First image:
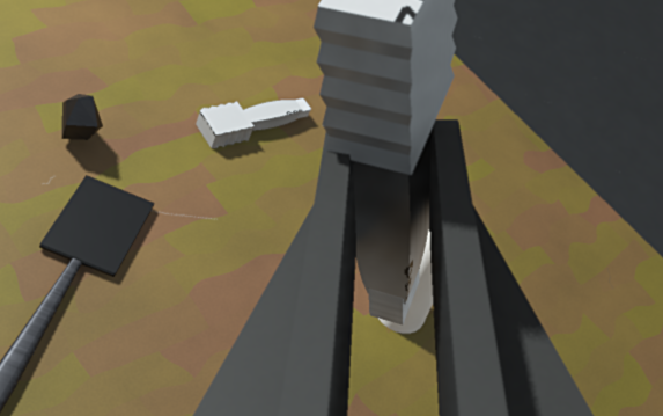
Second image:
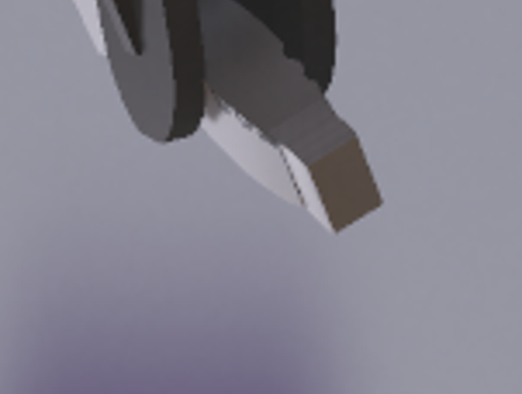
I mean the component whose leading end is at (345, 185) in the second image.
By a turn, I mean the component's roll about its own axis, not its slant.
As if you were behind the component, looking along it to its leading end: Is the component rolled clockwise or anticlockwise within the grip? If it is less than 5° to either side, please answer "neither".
clockwise

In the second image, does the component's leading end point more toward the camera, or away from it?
toward

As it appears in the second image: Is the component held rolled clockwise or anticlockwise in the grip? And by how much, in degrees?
19° anticlockwise
